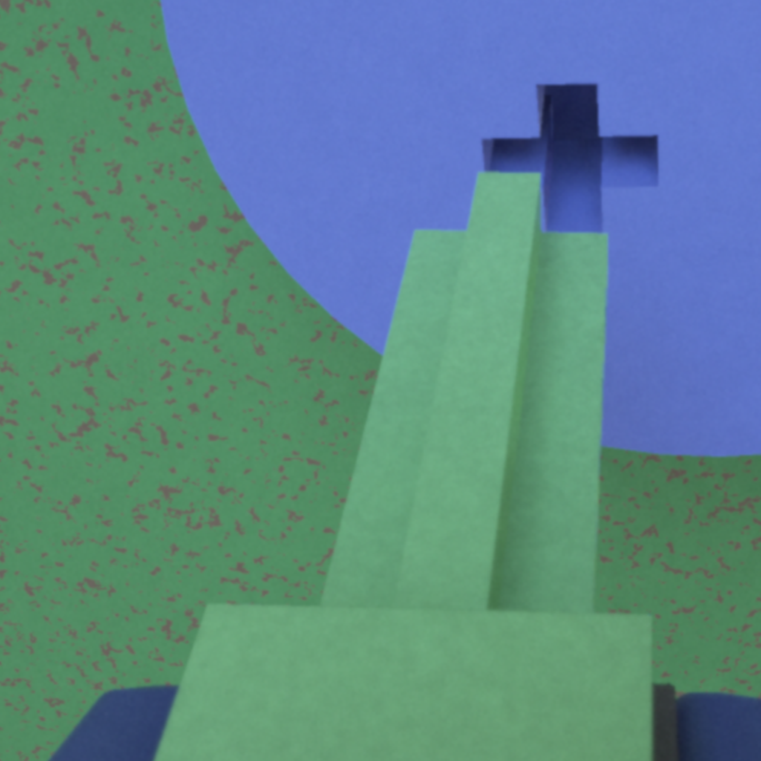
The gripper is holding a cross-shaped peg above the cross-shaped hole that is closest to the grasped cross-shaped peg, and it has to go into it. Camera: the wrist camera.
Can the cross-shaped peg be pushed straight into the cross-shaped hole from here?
No. Roll the cross-shaped peg 2° counterclockwise, as seen from its back end. Move the cross-shaped peg 4.5 mm right and 1.8 mm away from the camera. Then guide it straight in.
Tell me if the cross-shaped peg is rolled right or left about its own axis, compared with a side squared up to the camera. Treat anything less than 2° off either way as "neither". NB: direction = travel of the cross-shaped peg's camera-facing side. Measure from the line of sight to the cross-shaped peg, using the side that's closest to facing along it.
left
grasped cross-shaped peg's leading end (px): (512, 257)
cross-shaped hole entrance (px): (570, 162)
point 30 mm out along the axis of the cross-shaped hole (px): (557, 354)
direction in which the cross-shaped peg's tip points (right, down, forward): [0.03, -0.59, 0.81]
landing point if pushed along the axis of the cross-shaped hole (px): (525, 141)
